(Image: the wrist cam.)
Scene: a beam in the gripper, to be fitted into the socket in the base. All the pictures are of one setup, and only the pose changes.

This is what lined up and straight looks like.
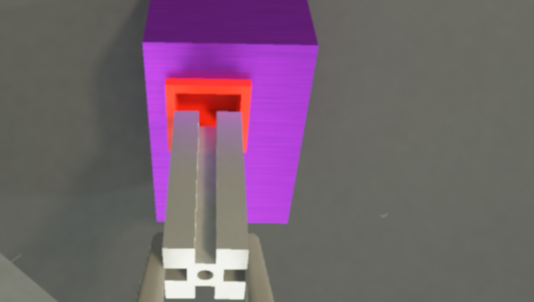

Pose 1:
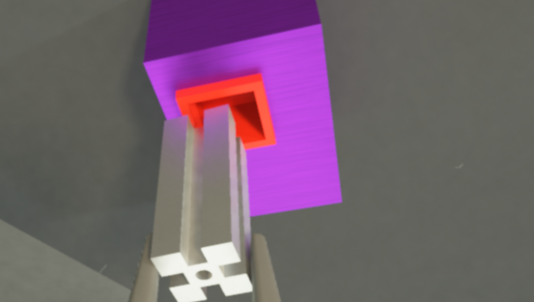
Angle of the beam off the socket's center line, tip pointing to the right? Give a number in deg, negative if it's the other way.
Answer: 0
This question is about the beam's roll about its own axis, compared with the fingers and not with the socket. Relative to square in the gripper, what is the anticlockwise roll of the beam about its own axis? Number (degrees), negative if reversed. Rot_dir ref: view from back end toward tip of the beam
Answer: 19
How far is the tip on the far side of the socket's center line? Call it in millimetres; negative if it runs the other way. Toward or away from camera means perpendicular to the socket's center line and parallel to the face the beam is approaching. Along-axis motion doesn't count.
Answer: 1.4
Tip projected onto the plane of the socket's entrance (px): (206, 125)
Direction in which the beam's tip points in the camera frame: [0.01, -0.73, 0.69]

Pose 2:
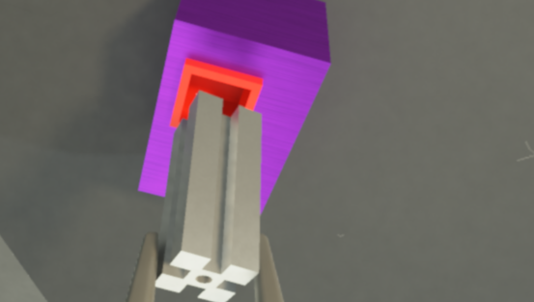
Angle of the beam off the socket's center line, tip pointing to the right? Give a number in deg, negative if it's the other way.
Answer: -3
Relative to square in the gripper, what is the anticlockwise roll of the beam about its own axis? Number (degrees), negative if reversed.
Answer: -23
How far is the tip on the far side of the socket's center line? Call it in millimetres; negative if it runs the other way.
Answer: -10.0
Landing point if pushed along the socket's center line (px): (222, 82)
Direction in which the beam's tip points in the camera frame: [0.07, -0.82, 0.57]

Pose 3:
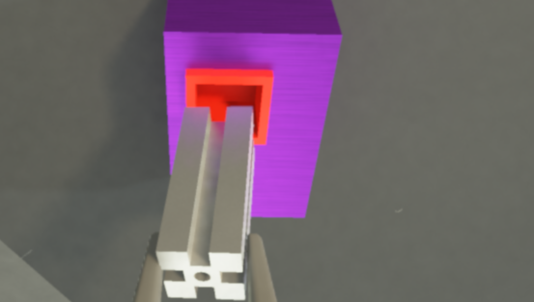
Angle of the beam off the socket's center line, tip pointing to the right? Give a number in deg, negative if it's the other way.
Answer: 5
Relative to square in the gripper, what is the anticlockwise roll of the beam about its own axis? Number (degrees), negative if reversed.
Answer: 6
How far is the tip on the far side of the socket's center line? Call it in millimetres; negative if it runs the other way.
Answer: 1.1
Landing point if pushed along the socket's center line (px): (220, 114)
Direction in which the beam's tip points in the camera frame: [0.10, -0.76, 0.64]

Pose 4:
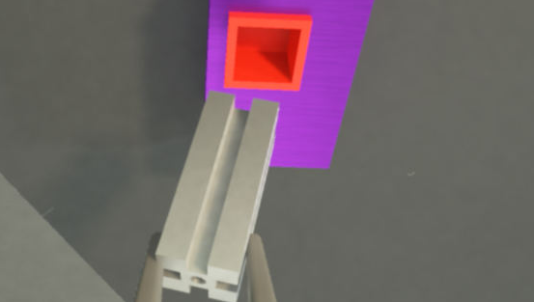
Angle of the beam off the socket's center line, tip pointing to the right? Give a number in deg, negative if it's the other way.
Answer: 15
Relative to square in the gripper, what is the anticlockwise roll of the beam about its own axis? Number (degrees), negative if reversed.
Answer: 2
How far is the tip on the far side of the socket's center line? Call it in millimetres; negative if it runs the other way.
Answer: 0.3
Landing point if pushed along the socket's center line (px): (239, 59)
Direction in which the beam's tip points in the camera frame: [0.24, -0.84, 0.49]

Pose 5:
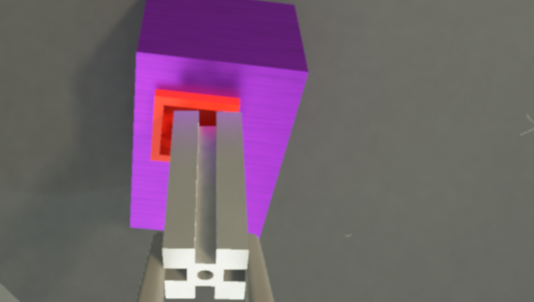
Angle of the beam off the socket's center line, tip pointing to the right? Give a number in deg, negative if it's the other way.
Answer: 0
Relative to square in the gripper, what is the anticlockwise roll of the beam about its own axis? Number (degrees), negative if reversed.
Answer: 0
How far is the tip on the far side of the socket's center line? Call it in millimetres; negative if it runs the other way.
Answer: -4.1
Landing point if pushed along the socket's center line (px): (207, 124)
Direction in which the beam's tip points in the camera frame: [0.01, -0.73, 0.69]

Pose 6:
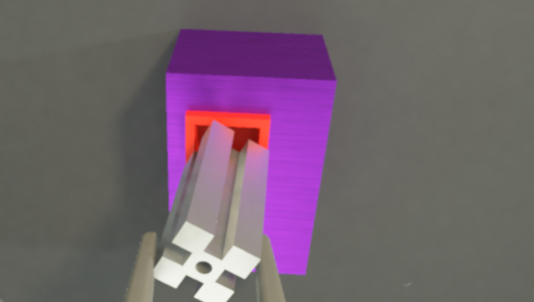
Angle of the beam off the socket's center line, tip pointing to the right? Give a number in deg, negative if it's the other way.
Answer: 3
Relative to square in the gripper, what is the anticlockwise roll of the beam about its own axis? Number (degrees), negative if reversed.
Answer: -28
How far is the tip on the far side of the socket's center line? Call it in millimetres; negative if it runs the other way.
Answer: 0.3
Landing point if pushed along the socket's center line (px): (226, 155)
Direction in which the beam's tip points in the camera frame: [0.12, -0.57, 0.81]

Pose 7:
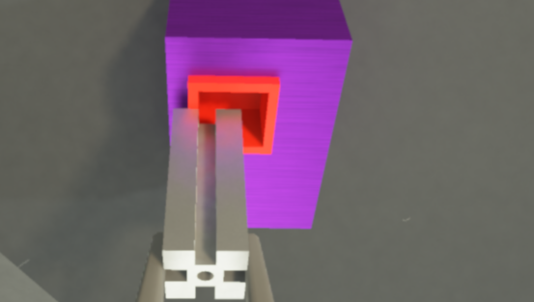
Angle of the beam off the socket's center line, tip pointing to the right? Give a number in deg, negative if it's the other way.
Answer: 0
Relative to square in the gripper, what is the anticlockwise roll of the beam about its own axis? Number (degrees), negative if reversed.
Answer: 0
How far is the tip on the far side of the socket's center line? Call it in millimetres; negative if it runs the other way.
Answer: 5.1
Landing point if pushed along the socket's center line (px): (206, 133)
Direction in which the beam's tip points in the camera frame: [0.00, -0.74, 0.67]
